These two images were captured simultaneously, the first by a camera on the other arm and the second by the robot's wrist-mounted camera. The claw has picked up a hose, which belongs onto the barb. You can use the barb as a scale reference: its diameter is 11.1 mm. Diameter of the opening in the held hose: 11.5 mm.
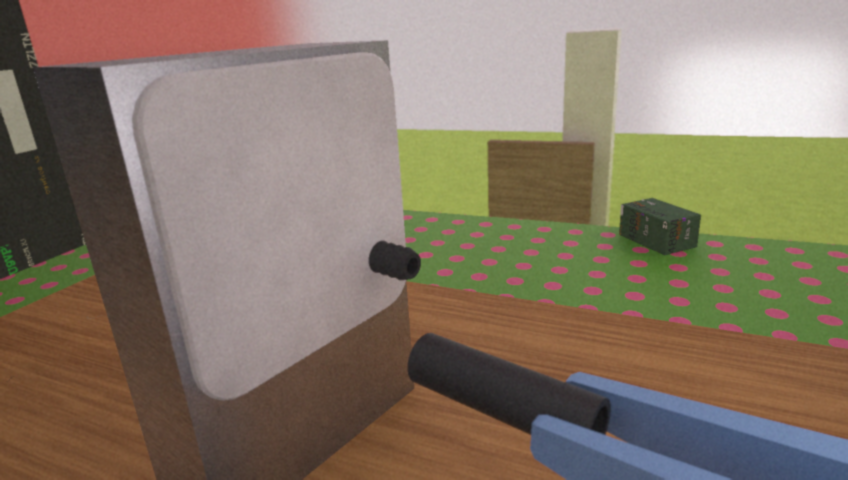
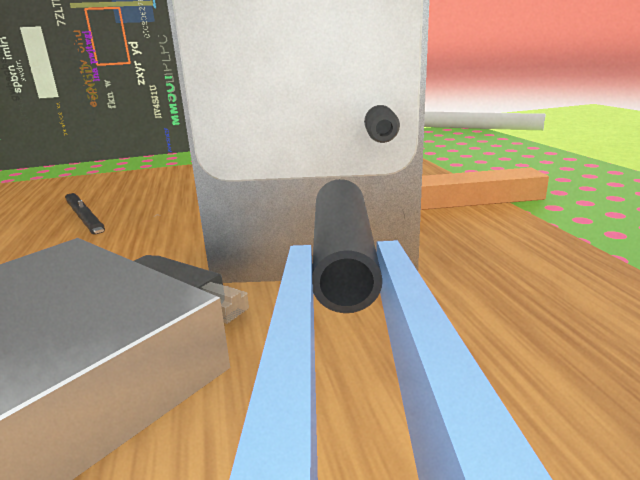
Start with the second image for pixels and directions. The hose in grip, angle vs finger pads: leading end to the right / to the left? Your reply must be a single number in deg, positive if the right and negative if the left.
2
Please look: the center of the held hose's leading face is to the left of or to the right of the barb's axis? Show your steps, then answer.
Leading end at [339, 202], barb at [384, 128]
Gap along the axis ≈ 15.3 mm
Pushed straight on, it lands at [338, 187]
Its miss has a component of 43.6 px to the left
Scale that way ≈ 3.0 px/mm
Offset = 43.6 / 3.0 = 14.5 mm
Answer: left
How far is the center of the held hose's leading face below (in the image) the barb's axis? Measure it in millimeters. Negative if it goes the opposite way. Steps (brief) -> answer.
Leading end at [339, 202], barb at [384, 128]
Gap along the axis ≈ 15.3 mm
Pushed straight on, it lands at [338, 187]
Its miss has a component of 59.7 px toward the bottom of the picture
Scale that way ≈ 2.95 px/mm
Offset = 59.7 / 2.95 = 20.2 mm
Answer: 20.2
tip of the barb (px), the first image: [412, 266]
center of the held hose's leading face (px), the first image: [423, 357]
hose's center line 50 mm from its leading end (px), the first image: [588, 425]
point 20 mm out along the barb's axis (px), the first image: [464, 281]
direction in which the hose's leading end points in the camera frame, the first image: [-0.78, -0.18, 0.60]
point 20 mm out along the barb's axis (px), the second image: [392, 140]
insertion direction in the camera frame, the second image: [0.01, -0.40, 0.92]
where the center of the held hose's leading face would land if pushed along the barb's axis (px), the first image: [384, 341]
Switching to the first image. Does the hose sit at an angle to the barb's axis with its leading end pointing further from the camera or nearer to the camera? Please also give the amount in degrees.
0 deg
